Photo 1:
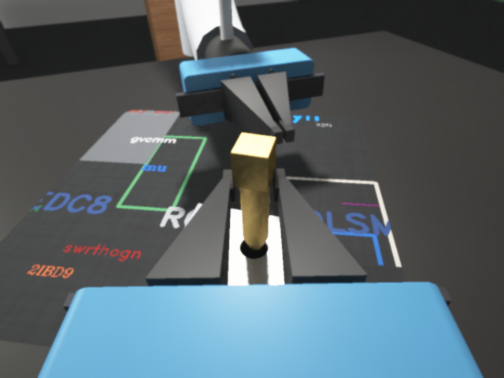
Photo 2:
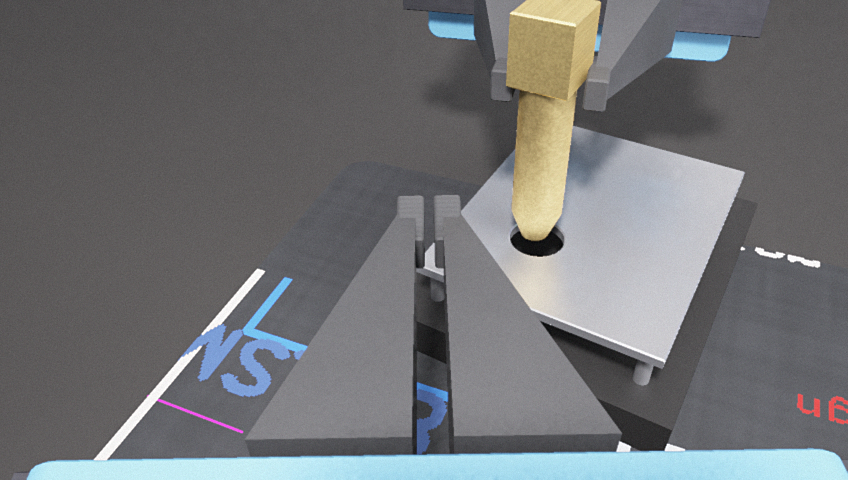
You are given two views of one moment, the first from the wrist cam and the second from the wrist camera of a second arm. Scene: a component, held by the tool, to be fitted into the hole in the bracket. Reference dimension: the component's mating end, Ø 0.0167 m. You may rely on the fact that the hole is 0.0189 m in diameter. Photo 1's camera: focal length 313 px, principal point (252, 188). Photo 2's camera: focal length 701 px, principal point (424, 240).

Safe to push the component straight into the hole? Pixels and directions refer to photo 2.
Not yet. Shift the component 1.2 mm right. Then guide it straight in.

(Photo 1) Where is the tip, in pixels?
(255, 244)

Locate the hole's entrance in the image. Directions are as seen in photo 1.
(254, 247)

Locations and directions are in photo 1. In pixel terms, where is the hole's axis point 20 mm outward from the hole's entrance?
(253, 226)

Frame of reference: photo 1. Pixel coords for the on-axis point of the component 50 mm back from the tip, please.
(254, 188)

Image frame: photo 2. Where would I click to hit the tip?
(534, 232)

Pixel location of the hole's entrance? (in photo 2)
(537, 237)

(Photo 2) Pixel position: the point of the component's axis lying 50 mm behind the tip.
(546, 101)

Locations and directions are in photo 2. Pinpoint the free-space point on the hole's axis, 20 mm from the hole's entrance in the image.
(542, 191)

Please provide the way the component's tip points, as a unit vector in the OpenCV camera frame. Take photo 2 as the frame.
[0.02, 0.77, 0.63]

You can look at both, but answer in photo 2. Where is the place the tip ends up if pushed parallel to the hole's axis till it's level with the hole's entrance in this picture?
(533, 237)

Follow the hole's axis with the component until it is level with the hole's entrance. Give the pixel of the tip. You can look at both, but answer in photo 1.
(255, 246)

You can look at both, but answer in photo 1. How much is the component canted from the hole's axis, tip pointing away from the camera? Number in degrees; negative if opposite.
2

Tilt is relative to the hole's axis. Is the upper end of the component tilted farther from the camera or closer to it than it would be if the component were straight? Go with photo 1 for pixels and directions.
closer
